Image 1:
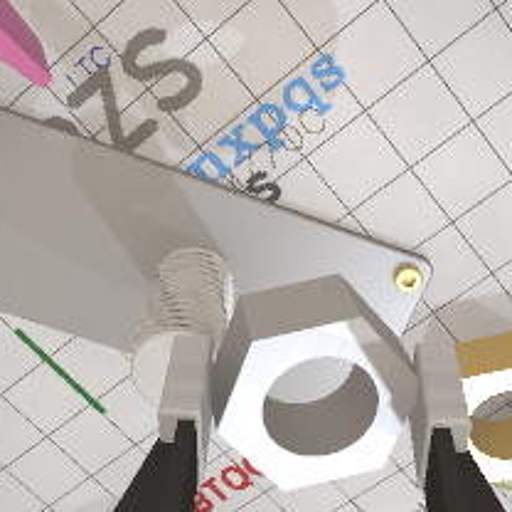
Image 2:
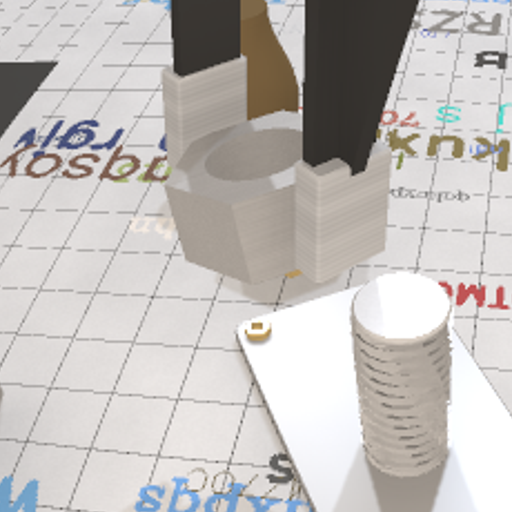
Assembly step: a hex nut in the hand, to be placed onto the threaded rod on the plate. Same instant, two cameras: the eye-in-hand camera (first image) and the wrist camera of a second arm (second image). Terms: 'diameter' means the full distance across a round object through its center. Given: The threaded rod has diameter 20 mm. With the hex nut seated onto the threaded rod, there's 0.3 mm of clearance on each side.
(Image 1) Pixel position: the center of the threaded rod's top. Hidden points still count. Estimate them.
x=176, y=373

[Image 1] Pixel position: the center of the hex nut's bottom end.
x=302, y=357

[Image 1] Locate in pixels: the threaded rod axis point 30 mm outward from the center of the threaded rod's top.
x=158, y=464

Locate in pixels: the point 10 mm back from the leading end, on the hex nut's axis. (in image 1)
x=312, y=386

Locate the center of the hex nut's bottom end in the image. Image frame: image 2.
x=276, y=230

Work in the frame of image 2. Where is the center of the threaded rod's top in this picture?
x=401, y=304

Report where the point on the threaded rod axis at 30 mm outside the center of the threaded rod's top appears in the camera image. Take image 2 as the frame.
x=397, y=175

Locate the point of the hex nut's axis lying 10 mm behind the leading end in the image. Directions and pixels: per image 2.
x=266, y=186

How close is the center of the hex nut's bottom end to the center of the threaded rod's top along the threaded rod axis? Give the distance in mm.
8.9 mm

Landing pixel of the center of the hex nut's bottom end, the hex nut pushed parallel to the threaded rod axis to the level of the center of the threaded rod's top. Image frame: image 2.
x=281, y=265

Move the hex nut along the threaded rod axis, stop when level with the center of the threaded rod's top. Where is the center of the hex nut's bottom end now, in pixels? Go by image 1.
x=301, y=334

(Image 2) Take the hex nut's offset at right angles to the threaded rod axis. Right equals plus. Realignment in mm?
22.6 mm

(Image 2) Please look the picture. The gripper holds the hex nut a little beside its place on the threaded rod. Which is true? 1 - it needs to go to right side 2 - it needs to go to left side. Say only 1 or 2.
1

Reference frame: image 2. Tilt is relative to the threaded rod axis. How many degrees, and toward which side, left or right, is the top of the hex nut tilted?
6 degrees, left

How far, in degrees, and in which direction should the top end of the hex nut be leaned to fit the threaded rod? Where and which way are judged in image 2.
6° to the right

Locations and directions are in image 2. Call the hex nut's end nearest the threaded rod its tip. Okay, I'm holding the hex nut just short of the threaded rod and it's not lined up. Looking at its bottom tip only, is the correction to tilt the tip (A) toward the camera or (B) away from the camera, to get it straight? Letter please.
B

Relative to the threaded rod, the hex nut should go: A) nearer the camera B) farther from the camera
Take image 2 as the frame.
A

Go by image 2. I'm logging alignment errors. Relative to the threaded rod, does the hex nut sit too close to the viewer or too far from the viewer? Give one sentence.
It sits too far from the viewer.

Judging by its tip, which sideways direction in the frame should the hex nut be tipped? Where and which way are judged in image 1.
Right

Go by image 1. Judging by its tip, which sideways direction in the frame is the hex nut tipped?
Left
